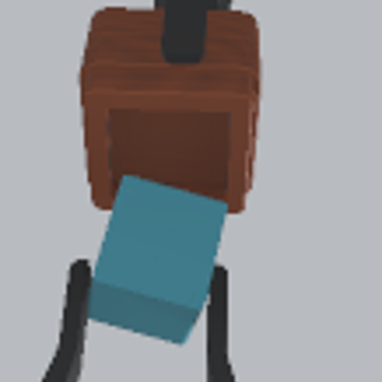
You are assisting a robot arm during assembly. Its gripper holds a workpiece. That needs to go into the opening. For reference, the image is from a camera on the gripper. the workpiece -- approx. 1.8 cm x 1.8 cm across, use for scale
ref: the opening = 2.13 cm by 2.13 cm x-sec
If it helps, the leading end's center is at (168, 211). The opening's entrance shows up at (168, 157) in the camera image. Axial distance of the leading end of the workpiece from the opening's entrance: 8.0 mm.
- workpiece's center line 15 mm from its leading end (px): (147, 287)
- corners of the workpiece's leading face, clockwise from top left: (127, 174), (224, 202), (205, 245), (117, 220)
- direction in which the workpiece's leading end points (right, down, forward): [0.22, -0.82, 0.53]
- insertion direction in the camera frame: [0.03, -0.68, 0.73]
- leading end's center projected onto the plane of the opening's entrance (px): (170, 180)
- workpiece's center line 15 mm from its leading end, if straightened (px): (164, 277)
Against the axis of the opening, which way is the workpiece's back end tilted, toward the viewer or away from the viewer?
away
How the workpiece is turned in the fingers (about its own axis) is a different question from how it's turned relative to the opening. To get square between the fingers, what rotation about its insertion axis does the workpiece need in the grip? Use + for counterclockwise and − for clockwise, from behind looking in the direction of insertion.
10°
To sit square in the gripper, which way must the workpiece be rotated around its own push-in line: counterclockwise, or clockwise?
It must be rotated counterclockwise, by 10 degrees.
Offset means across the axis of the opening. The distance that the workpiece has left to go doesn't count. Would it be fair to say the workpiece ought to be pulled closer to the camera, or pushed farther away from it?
pulled
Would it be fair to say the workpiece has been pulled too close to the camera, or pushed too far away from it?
pushed
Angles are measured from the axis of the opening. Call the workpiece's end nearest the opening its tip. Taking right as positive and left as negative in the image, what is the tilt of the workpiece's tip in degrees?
10°
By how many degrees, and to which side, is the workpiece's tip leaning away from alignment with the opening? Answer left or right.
10 degrees, right
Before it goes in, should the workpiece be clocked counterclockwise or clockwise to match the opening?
counterclockwise
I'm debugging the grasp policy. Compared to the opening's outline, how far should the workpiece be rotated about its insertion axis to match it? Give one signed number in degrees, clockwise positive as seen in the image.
-11°
